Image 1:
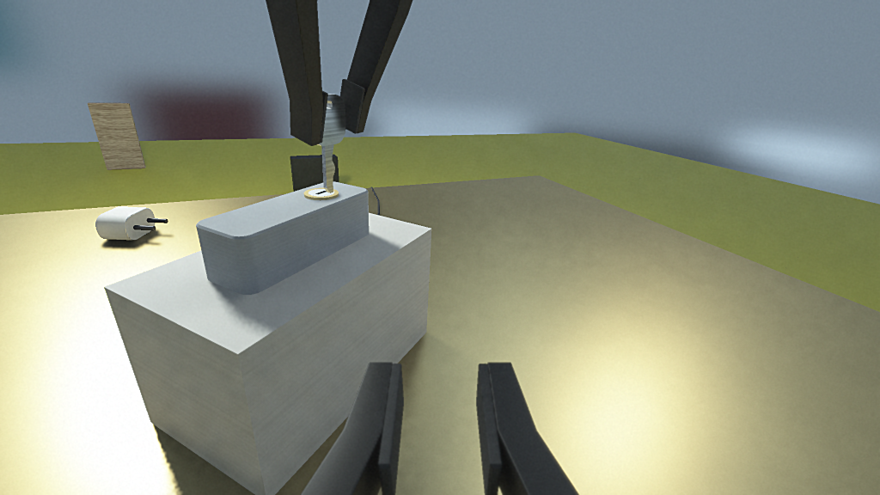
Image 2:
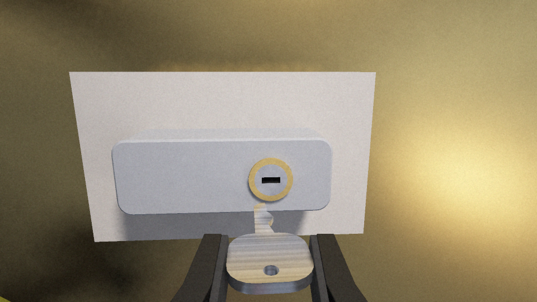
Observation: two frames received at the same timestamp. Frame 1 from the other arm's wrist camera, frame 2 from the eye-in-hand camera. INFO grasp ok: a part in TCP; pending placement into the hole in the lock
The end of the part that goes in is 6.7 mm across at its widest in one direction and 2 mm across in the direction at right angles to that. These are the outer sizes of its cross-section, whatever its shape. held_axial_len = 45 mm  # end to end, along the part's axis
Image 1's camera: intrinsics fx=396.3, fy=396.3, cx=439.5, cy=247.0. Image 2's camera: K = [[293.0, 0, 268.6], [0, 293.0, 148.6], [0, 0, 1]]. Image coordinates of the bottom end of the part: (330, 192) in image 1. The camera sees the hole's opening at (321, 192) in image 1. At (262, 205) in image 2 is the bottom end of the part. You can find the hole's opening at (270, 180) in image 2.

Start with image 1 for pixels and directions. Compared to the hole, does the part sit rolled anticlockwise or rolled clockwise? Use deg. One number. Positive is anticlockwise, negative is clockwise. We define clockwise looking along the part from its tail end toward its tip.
0

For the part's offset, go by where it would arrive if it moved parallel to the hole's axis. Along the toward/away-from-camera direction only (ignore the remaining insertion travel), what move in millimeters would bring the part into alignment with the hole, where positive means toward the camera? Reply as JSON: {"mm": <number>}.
{"mm": -9}

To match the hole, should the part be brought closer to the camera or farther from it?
Farther

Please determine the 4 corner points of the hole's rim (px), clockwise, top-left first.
(314, 193), (324, 190), (328, 191), (318, 194)

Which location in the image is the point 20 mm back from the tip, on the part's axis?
(328, 151)

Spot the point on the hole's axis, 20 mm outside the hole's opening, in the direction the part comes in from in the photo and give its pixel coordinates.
(318, 153)

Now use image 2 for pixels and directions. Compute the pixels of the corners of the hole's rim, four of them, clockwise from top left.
(261, 177), (280, 177), (280, 182), (261, 183)

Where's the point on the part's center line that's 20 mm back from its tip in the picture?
(265, 232)

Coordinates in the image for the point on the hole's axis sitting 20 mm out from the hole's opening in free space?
(275, 200)

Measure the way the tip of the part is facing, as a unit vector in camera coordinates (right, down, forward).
[-0.07, -0.24, 0.97]

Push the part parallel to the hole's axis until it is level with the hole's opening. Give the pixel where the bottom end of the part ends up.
(262, 202)

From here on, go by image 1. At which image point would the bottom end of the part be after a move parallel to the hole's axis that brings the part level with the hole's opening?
(330, 197)

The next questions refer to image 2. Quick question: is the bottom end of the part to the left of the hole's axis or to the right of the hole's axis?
left

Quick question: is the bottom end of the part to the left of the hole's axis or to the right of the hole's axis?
left

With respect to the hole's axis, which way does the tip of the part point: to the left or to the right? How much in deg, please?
1° left

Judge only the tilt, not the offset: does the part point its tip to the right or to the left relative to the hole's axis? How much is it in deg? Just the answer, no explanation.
1° left
